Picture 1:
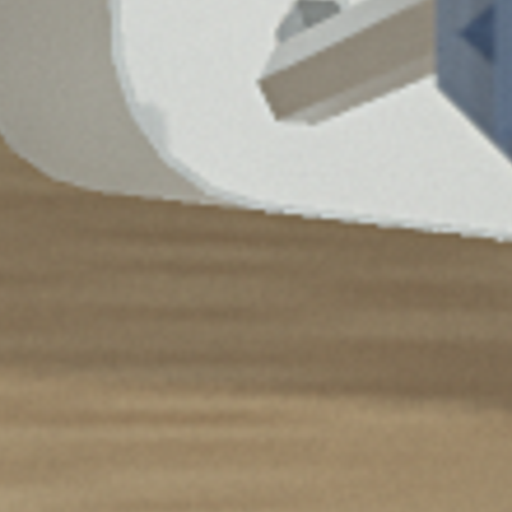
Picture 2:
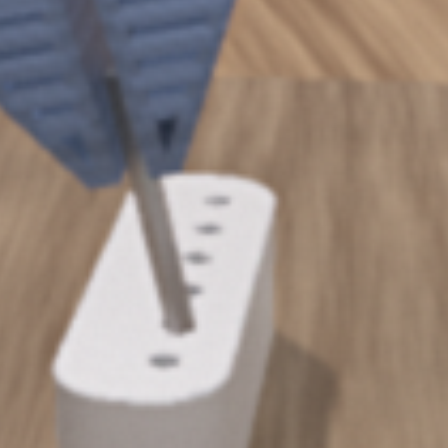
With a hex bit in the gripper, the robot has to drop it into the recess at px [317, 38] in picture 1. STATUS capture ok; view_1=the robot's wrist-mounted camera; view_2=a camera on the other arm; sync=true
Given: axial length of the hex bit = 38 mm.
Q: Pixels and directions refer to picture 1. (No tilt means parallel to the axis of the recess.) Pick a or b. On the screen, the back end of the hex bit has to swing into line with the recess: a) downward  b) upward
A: a
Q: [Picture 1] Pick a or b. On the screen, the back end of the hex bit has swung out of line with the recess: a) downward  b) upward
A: b
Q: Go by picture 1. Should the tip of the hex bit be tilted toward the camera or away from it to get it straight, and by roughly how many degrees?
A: Away from the camera, 2.1°
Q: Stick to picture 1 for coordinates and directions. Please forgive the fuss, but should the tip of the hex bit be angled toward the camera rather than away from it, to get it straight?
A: No
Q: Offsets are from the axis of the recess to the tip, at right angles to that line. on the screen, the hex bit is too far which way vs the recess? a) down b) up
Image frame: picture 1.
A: a
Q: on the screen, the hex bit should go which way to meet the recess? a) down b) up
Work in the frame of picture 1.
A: b
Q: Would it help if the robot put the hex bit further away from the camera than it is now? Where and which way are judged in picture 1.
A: Yes
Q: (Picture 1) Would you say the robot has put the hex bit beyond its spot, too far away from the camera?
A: No
